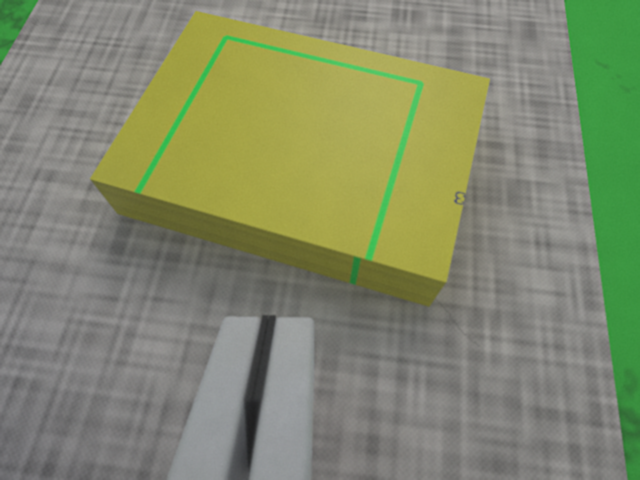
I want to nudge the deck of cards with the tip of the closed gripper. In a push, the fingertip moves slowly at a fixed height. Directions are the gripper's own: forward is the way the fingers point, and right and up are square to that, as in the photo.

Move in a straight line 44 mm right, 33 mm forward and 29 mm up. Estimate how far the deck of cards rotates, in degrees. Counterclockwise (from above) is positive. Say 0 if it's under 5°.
31

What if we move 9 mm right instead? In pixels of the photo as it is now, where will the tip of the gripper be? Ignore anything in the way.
(307, 347)

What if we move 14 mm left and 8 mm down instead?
(213, 373)

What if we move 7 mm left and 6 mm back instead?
(234, 362)

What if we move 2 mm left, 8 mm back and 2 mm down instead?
(257, 374)

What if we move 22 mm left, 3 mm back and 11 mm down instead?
(180, 389)
